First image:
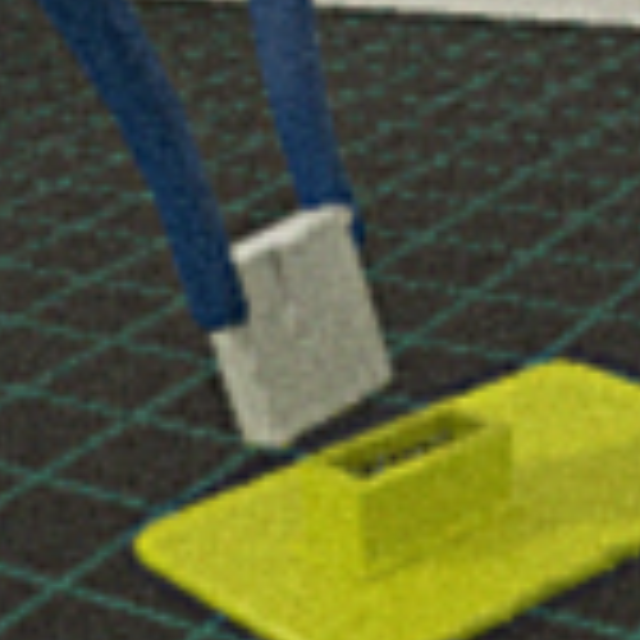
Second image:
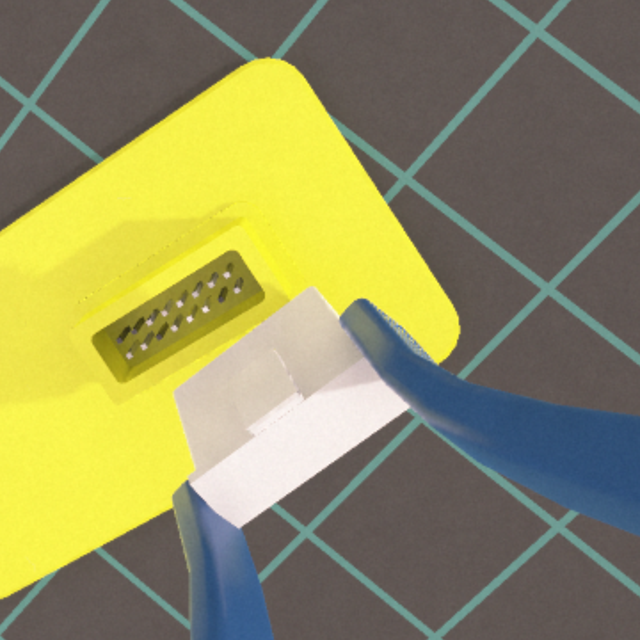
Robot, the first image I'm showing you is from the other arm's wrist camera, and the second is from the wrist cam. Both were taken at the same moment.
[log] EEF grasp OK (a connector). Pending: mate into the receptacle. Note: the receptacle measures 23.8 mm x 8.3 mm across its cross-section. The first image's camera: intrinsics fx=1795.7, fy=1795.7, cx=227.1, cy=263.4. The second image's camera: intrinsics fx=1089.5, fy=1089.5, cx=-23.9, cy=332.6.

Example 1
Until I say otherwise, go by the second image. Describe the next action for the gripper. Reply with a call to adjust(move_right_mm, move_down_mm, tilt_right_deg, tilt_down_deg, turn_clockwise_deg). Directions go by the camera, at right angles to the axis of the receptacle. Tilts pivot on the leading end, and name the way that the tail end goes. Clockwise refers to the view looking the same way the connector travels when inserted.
adjust(-11.2, -4.0, -13, -8, 6)
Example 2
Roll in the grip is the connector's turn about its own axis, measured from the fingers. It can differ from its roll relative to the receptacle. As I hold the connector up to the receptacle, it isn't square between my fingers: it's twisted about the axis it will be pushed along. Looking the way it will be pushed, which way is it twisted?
Clockwise
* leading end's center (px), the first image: (321, 410)
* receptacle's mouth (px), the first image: (406, 443)
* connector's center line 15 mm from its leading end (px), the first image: (289, 308)
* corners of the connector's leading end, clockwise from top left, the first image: (244, 444), (358, 377), (395, 377), (280, 446)
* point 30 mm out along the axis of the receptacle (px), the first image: (398, 234)
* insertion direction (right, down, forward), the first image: [0.07, 0.94, 0.34]
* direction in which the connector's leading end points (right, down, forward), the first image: [0.30, 0.93, 0.19]
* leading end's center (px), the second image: (257, 358)
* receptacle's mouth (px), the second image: (175, 318)
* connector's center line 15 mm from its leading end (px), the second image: (281, 406)
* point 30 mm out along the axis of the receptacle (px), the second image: (147, 371)
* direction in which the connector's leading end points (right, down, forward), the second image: [0.05, -0.35, 0.93]
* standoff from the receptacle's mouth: 4.1 mm
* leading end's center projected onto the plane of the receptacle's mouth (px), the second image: (258, 351)
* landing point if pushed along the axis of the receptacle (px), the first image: (322, 437)
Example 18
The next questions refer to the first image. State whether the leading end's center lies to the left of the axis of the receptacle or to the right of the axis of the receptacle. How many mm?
left, 11.5 mm
